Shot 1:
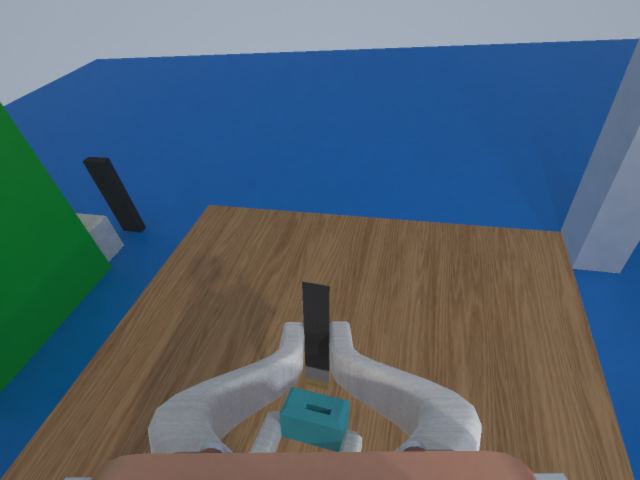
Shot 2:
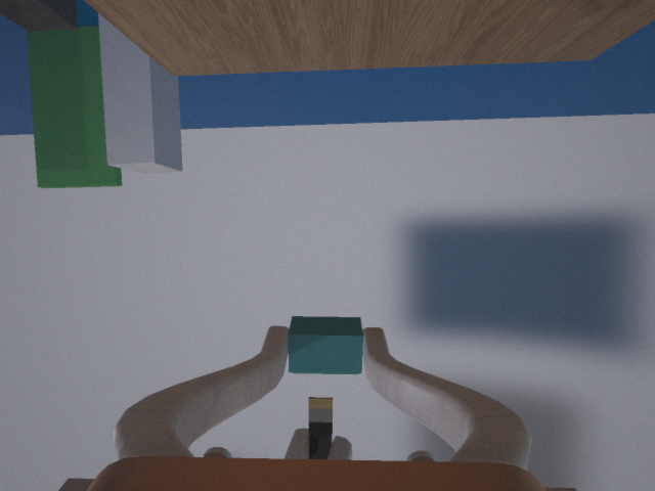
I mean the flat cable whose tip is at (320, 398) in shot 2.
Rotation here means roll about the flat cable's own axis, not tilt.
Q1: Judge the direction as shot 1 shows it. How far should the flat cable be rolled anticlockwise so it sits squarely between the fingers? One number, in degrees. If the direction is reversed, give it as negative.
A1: 16
